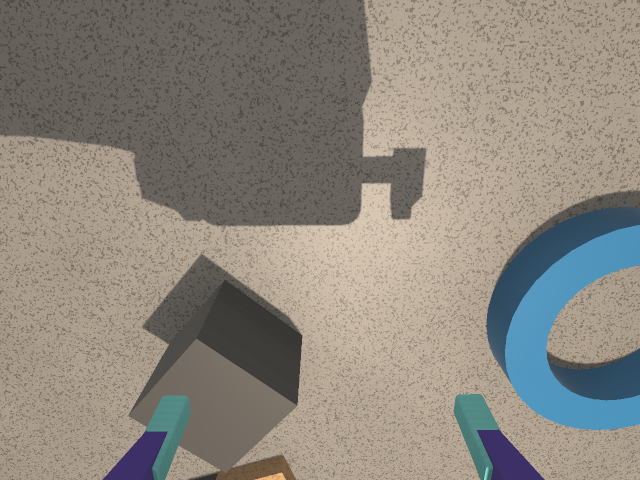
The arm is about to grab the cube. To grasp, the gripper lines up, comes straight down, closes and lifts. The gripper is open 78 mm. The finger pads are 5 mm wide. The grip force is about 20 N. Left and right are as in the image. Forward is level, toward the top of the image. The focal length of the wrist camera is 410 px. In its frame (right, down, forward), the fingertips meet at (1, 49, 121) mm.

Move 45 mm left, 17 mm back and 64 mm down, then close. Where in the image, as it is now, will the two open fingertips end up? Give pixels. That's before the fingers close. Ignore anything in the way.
(138, 330) and (308, 329)

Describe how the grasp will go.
It slips out as the fingers close.

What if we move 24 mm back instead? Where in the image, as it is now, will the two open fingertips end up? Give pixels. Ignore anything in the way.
(199, 465) and (444, 463)

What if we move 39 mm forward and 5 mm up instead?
(165, 296) and (479, 294)

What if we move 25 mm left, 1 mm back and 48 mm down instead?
(162, 319) and (355, 318)

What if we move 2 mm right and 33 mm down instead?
(221, 339) and (431, 338)
